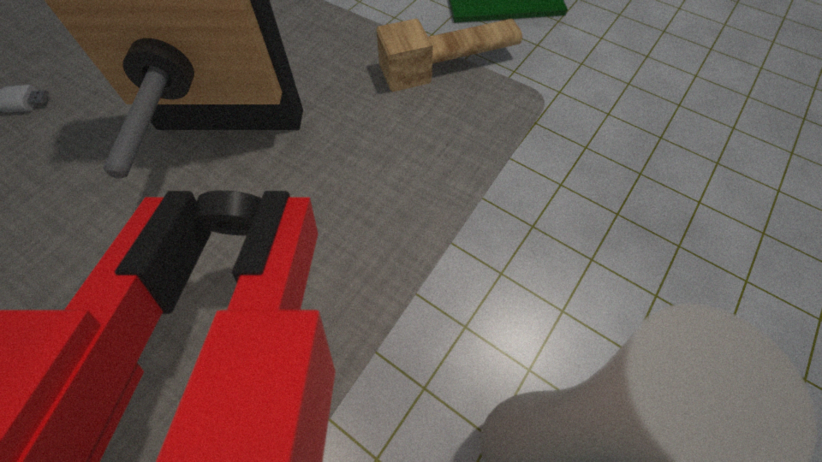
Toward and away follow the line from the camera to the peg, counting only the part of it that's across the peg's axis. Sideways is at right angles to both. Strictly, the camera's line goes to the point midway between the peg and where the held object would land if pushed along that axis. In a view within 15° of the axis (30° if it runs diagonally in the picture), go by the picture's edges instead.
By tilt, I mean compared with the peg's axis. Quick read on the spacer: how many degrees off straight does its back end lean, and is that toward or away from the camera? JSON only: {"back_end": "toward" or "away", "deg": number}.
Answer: {"back_end": "away", "deg": 10}
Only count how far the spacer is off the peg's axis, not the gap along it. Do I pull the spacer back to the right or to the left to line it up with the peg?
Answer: left
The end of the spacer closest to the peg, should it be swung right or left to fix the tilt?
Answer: It should be swung right.
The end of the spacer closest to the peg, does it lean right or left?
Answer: It leans left.
